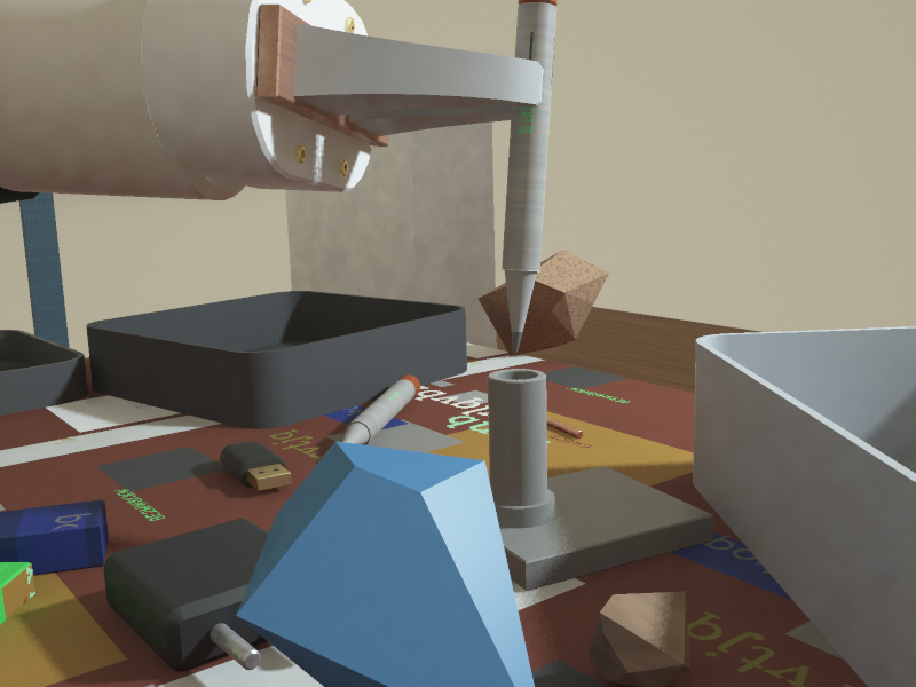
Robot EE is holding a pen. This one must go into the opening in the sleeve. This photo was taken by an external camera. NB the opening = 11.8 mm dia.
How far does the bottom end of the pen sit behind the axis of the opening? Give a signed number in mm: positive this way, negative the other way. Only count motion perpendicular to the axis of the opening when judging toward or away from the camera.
0
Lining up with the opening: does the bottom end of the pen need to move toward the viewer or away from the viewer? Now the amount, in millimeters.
0 mm
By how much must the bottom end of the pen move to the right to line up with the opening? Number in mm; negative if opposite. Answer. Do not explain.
0
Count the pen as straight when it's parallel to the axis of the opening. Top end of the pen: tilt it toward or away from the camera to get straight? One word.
toward
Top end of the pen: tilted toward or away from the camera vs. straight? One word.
away
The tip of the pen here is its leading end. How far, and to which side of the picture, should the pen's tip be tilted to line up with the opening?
5° to the right
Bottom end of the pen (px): (515, 351)
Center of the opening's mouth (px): (516, 374)
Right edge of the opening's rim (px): (537, 374)
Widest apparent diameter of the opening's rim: 41 px
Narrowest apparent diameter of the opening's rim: 9 px
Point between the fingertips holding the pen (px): (545, 89)
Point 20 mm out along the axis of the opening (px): (515, 305)
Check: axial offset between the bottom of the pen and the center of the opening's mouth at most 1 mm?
No
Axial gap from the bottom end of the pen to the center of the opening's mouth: 7 mm
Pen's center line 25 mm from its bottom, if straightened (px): (514, 264)
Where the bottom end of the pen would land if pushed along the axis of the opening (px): (516, 374)
